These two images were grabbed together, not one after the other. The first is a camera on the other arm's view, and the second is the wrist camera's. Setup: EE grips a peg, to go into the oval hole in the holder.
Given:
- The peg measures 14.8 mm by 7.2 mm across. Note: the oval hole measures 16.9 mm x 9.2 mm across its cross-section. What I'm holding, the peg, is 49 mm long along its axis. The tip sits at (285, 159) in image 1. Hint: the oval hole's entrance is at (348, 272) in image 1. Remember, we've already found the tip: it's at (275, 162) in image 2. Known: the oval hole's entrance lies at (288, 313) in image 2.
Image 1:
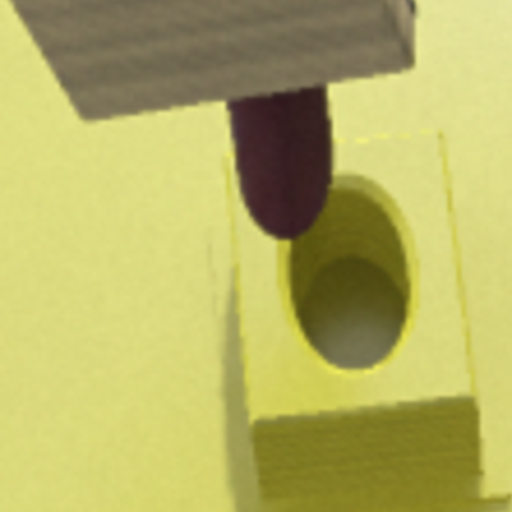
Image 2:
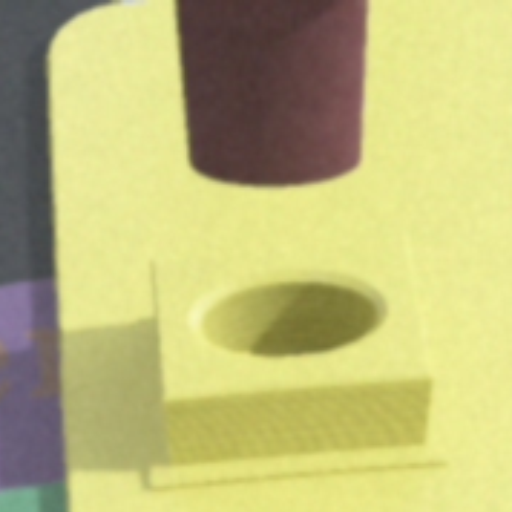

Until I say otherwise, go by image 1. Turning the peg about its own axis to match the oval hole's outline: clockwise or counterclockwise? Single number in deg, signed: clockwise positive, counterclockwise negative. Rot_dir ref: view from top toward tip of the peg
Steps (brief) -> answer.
Across its tip, its midline runs from (243, 161) to (327, 157)
Matched to the oval hole, that would run from (243, 163) to (327, 154)
So it's rolled about 5° clockwise
So: -5

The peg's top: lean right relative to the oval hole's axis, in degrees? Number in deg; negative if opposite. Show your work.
Tip at (285, 159)
10 mm back along its center line: (275, 82)
If it were straight, that would be at (275, 82)
The difference has a component of 0.0 px left
At about 14.11 px/mm, that's 0.0 / 14.11 = 0.0 mm
Its top leans asin(0.0 / 10) = 0° that way
So: 0

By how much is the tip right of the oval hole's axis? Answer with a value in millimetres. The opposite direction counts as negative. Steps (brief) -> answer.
Tip at (285, 159), oval hole at (348, 272)
Gap along the axis ≈ 17.6 mm
Pushed straight in, it lands at (302, 284)
Its miss has a component of 47.1 px left
Scale that way ≈ 13.12 px/mm
Offset = 47.1 / 13.12 = 3.6 mm
So: -3.6
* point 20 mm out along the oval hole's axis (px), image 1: (331, 128)
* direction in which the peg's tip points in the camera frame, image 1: [-0.06, 0.53, 0.85]
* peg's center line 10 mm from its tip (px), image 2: (273, 82)
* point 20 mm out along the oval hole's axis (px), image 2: (286, 172)
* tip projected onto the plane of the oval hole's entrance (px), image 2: (277, 285)

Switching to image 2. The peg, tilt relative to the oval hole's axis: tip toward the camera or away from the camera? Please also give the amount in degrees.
0 degrees
